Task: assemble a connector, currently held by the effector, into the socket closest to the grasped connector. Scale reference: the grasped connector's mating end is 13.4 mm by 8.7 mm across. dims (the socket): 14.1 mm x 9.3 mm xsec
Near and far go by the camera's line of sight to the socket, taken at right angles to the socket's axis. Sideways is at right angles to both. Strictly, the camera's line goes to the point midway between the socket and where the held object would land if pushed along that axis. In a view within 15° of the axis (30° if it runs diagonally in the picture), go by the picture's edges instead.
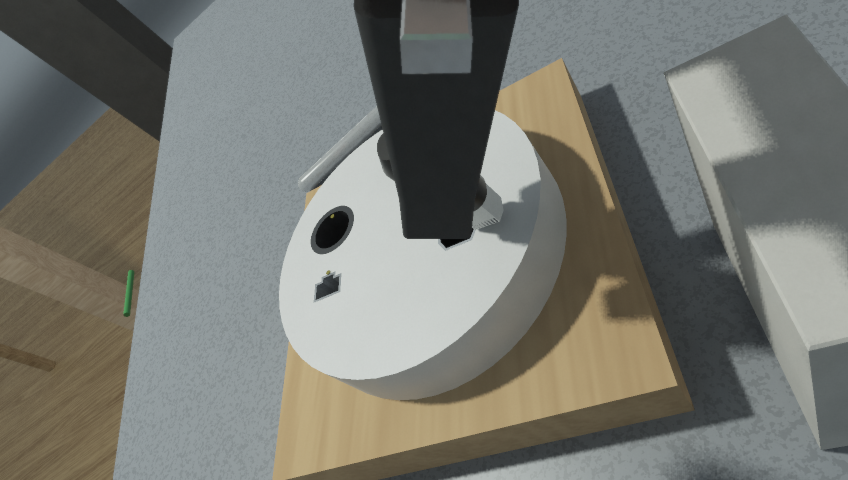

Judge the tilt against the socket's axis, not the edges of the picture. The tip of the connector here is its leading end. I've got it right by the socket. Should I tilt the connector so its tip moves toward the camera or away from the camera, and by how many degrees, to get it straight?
Tip toward the camera, 10.8°
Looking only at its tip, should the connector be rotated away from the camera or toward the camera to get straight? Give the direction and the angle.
Toward the camera, 10.8°
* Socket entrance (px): (456, 233)
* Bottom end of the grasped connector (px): (485, 214)
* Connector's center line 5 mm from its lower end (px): (479, 209)
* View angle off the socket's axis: 44.9°
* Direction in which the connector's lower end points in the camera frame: [0.52, 0.31, 0.79]
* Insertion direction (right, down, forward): [0.54, 0.49, 0.68]
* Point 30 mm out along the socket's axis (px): (410, 186)
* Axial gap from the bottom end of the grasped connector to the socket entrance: 2.1 mm
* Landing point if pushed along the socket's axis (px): (488, 218)
